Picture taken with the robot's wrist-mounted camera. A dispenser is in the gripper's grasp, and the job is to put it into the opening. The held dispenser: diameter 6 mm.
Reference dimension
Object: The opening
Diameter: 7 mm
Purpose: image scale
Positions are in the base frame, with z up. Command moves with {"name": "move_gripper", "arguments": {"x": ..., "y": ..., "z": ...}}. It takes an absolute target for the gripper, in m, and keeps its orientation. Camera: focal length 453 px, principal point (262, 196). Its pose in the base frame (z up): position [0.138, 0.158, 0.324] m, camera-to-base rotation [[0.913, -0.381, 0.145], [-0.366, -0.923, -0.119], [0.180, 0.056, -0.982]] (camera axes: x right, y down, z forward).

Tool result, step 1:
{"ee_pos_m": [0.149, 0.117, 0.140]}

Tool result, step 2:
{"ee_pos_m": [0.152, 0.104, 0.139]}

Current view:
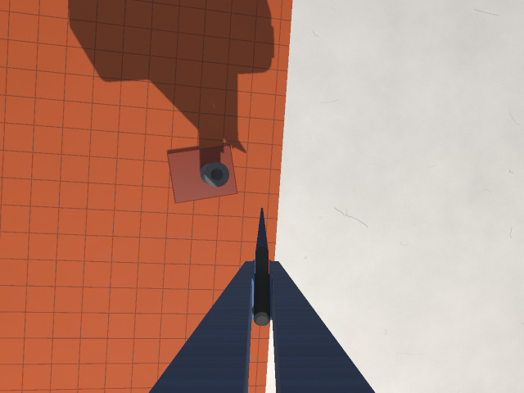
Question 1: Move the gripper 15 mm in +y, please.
{"name": "move_gripper", "arguments": {"x": 0.152, "y": 0.119, "z": 0.139}}

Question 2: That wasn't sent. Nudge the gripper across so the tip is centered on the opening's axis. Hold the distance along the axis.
{"name": "move_gripper", "arguments": {"x": 0.136, "y": 0.131, "z": 0.139}}
